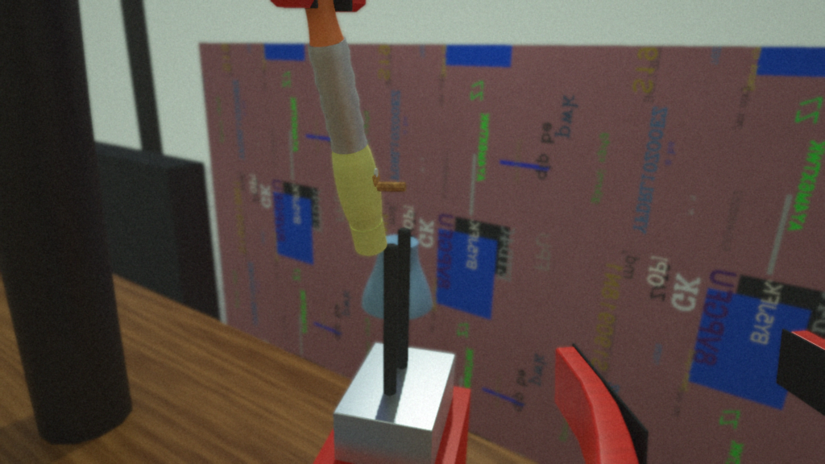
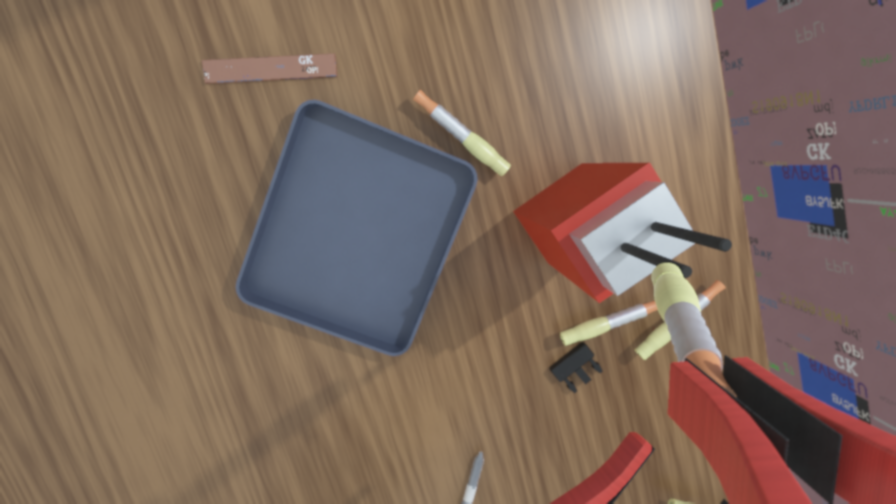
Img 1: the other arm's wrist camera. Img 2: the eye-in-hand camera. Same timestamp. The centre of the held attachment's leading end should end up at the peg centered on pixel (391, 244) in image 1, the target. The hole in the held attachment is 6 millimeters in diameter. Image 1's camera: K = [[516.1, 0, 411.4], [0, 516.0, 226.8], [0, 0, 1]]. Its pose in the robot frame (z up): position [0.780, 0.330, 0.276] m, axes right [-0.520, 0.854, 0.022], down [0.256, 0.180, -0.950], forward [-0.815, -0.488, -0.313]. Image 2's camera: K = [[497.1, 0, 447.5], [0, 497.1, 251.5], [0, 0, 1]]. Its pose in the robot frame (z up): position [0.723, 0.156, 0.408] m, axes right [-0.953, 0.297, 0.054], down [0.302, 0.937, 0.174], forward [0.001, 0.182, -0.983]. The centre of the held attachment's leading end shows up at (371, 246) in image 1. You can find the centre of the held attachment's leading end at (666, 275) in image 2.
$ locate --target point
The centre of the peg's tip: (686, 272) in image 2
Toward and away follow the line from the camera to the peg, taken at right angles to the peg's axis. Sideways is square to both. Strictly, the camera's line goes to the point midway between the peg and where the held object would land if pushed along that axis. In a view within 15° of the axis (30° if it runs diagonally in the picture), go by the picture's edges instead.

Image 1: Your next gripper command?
Swing the held attachment's tail end 9.2° right and 18.0° farther from the camera, pivoting on its leading end. Shift the held attachment 7 mm right and 7 mm farther from the camera. Then guide it straight on.
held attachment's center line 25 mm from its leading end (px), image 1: (358, 186)
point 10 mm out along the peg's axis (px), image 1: (391, 219)
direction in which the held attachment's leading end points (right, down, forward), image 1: [0.12, 0.80, 0.59]
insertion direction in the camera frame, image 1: [-0.02, 0.95, 0.31]
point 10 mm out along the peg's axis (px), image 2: (700, 277)
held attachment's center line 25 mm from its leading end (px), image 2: (675, 299)
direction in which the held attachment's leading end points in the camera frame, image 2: [0.26, -0.30, 0.92]
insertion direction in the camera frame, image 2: [-0.05, -0.17, 0.98]
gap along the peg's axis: 2 mm
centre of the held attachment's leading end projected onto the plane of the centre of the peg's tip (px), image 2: (663, 274)
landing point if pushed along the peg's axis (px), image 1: (371, 251)

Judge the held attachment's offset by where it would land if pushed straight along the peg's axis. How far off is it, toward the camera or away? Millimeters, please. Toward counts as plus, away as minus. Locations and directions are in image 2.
+9 mm

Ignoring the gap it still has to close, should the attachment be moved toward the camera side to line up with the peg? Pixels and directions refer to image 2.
No
